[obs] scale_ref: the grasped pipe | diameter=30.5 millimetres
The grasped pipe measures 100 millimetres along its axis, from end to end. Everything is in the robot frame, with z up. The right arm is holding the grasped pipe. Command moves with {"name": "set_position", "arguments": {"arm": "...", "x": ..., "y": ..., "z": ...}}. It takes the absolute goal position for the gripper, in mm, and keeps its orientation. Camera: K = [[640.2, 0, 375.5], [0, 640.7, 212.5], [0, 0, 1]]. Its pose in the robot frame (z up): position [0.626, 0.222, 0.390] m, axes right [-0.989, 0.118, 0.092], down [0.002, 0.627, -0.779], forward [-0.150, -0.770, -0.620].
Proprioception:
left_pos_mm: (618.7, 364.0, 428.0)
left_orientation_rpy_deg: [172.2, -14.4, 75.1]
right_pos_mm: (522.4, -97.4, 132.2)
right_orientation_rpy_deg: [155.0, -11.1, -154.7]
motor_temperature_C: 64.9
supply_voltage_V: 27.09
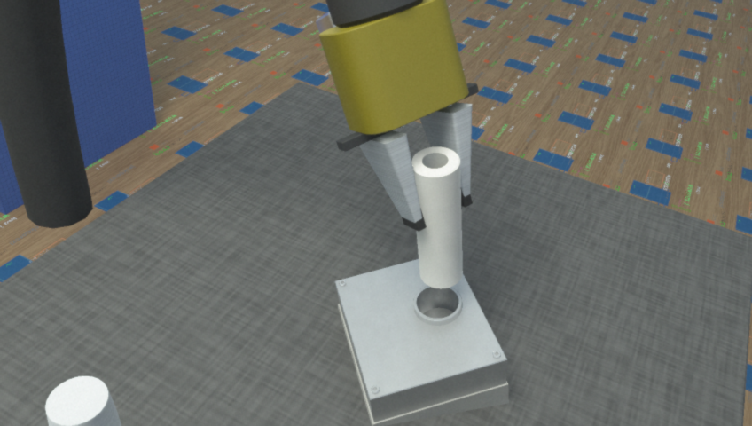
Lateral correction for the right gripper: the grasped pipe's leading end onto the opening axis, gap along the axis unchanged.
{"name": "set_position", "arguments": {"arm": "right", "x": 526.9, "y": -92.8, "z": 131.1}}
